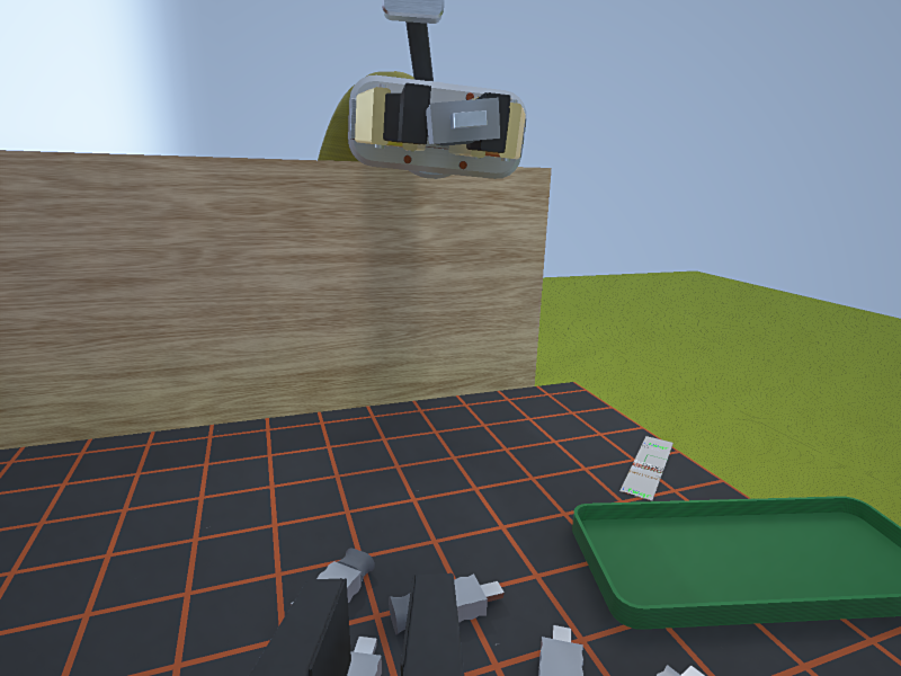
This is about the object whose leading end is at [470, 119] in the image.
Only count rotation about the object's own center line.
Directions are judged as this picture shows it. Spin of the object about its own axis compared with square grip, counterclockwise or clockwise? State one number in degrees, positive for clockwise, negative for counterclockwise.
-10.3
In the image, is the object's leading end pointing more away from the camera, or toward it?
toward
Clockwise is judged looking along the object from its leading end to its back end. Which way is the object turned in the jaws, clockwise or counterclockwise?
counterclockwise
